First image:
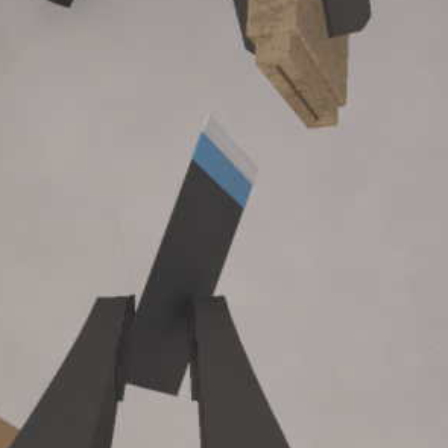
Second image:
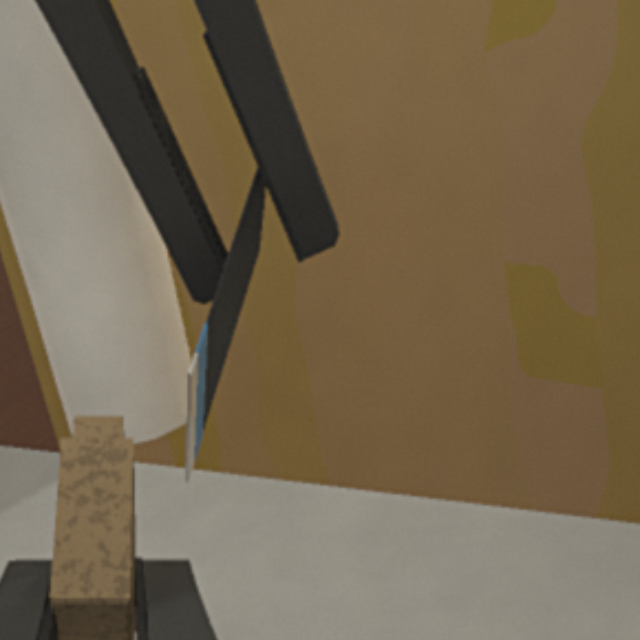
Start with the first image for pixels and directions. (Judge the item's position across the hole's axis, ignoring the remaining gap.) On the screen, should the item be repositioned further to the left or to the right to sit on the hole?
It should be repositioned further to the right.

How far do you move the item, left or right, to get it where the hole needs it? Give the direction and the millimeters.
13 mm right

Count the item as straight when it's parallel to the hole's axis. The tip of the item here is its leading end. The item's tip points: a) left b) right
b

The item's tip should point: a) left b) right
a

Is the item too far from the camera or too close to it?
Too far from the camera, by 2 mm.

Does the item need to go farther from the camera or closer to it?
Closer to the camera, by 2 mm.
